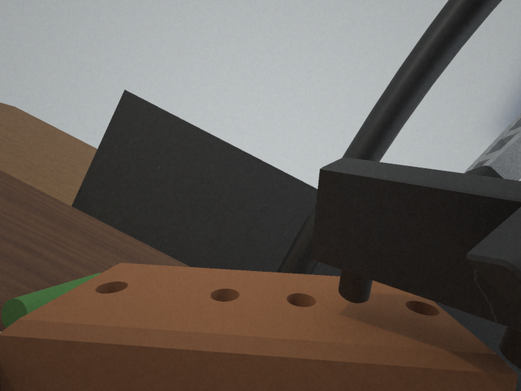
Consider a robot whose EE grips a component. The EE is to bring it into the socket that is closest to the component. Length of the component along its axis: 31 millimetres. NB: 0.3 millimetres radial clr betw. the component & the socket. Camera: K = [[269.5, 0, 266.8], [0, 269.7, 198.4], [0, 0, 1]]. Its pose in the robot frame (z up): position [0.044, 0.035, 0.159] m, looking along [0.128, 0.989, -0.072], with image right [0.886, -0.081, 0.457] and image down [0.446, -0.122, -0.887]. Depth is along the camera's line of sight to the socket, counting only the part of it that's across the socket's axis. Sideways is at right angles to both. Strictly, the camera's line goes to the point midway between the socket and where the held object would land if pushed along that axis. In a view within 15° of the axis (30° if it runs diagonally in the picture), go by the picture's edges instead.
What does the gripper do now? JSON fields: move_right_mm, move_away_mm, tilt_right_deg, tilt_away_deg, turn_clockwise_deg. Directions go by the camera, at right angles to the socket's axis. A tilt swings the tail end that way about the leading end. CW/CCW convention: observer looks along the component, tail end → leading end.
{"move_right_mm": -14.3, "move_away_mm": 7.5, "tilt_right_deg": -6, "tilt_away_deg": 13, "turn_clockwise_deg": -29}

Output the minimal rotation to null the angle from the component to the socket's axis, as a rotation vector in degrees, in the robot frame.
[-13, 2, -6]

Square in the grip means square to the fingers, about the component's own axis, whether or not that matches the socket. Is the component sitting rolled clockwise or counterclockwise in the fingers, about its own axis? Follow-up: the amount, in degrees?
Clockwise, 23 deg

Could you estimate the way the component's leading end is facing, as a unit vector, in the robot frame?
[0.43, 0.22, -0.88]

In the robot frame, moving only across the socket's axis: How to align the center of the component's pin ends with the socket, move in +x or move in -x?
-x

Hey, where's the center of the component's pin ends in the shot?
(426, 322)

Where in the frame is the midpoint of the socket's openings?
(360, 303)

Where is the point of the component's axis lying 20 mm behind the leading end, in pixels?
(451, 239)

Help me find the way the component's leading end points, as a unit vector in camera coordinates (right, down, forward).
[-0.04, 0.94, 0.34]

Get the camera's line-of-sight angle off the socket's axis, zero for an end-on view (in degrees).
66 deg

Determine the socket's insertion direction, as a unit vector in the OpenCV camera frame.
[-0.05, 0.99, 0.09]

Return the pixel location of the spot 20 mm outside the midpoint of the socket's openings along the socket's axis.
(367, 229)

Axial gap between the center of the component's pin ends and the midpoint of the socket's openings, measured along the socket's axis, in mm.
2.8 mm

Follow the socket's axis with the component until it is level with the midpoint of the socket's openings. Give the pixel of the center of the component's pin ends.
(425, 334)

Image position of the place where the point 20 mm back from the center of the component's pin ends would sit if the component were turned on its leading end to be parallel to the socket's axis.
(436, 230)
